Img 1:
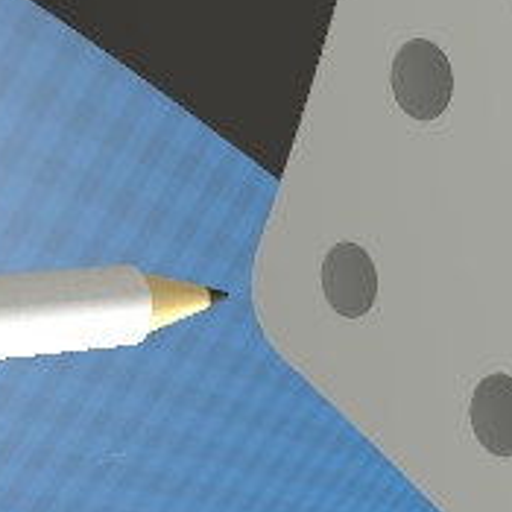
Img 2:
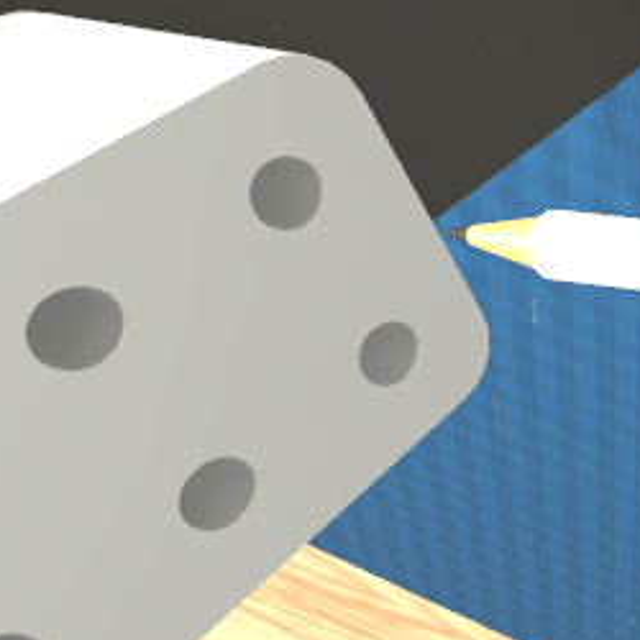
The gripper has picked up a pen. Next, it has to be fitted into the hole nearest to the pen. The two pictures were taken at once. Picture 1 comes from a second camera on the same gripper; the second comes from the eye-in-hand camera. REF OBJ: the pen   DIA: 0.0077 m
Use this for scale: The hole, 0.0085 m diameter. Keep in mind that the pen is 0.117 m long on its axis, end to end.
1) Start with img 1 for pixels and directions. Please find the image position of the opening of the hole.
(348, 279)

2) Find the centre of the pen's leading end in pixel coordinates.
(226, 295)

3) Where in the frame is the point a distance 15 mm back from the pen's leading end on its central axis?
(113, 305)

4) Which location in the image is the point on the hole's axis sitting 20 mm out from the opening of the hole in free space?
(232, 302)

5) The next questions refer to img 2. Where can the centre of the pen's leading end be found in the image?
(447, 232)

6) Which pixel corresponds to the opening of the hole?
(288, 193)

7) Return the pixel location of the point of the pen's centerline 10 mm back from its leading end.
(529, 241)

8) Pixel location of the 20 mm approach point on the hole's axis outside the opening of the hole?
(432, 221)

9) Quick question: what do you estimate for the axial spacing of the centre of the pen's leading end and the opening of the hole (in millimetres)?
21.6 mm

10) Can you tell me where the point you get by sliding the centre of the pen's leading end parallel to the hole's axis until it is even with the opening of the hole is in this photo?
(292, 202)

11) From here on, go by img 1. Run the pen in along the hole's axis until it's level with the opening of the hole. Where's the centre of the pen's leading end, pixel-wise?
(352, 271)

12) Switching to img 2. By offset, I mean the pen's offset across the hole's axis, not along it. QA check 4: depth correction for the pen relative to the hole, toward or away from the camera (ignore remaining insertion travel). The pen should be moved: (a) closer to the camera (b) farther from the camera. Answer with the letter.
a

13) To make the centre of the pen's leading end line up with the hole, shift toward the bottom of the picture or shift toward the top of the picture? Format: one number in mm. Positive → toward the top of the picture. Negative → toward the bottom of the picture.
0.9

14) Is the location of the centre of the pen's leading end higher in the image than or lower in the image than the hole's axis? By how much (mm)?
Lower, 0.9 mm

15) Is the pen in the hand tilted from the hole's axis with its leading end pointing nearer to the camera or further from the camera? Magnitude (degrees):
Nearer, 4.2 deg

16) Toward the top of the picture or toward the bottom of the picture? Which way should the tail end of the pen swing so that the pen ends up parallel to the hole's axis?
Down

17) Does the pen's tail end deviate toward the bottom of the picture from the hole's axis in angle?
No
